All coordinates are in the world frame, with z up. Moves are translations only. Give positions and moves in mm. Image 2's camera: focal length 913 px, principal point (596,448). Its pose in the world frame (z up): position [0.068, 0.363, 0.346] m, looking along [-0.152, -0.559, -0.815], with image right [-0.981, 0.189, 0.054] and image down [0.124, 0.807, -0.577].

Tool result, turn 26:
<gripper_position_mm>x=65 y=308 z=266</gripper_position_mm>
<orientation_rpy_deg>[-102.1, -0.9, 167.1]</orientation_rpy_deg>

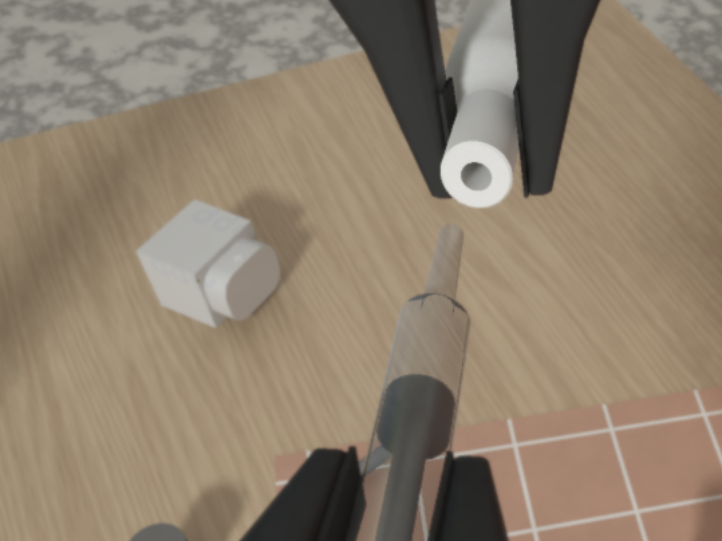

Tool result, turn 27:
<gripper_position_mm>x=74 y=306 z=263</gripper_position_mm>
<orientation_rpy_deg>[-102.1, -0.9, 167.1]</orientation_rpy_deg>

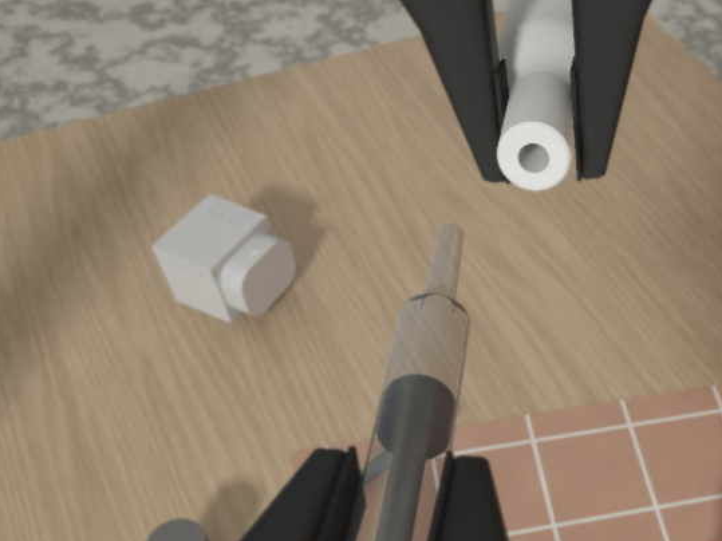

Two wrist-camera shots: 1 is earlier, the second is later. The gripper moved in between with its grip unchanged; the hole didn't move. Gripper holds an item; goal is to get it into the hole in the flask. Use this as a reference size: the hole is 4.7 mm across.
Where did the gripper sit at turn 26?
x=65 y=308 z=266

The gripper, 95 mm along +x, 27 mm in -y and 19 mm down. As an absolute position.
x=169 y=279 z=244

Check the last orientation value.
[-102.1, -0.9, 167.1]
